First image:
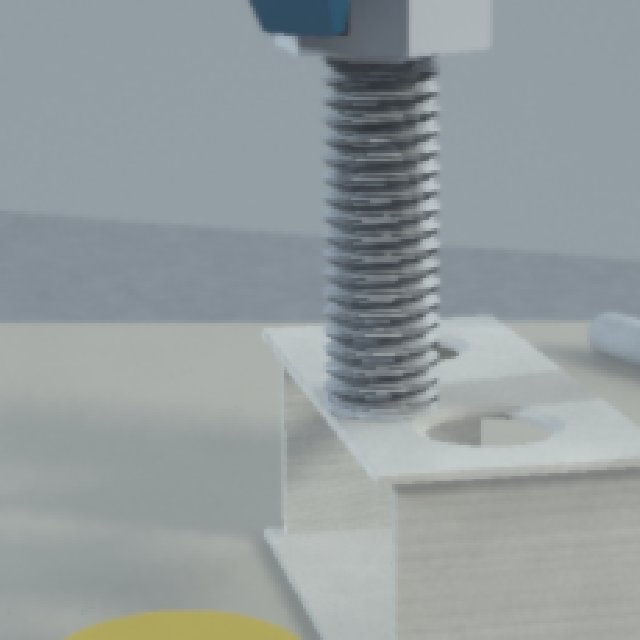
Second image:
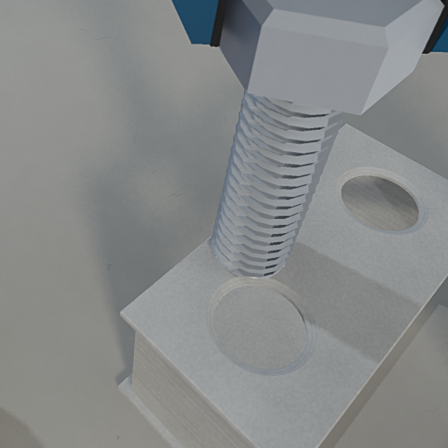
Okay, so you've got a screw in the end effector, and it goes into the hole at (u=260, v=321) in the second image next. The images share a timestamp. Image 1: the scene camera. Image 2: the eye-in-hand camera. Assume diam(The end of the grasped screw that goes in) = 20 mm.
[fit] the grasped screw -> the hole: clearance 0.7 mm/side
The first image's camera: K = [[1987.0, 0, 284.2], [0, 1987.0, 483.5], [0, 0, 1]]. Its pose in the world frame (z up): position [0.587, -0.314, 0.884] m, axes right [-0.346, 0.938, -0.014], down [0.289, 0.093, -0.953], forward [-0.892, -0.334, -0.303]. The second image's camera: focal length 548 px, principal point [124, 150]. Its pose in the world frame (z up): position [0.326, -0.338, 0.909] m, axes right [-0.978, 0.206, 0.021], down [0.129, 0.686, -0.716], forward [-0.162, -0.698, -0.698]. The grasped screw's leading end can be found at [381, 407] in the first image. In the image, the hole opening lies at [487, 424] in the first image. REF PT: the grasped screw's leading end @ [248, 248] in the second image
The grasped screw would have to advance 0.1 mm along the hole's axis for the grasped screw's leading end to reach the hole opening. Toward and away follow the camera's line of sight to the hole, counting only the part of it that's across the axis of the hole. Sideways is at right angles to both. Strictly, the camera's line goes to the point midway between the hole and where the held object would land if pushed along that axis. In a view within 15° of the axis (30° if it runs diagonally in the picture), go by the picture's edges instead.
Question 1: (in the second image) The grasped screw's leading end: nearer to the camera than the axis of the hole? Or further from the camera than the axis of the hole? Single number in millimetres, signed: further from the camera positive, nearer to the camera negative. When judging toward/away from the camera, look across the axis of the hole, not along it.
+18.8
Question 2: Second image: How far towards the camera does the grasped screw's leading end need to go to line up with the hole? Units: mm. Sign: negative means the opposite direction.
+18.8
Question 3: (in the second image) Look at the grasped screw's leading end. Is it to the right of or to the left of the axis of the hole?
Left
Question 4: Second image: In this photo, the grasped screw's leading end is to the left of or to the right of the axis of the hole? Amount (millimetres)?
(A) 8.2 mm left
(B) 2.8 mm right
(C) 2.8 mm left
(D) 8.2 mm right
A
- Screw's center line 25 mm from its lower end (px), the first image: [381, 262]
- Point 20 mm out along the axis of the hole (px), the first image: [489, 306]
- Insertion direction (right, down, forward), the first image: [0.01, 0.95, 0.30]
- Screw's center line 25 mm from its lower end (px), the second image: [268, 182]
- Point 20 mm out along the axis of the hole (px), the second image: [279, 273]
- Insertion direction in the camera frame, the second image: [-0.02, 0.72, 0.70]
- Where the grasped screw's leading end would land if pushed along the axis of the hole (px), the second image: [248, 248]
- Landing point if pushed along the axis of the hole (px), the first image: [381, 407]
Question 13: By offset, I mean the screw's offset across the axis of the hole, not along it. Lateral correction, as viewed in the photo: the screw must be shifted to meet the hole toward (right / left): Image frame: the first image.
Right
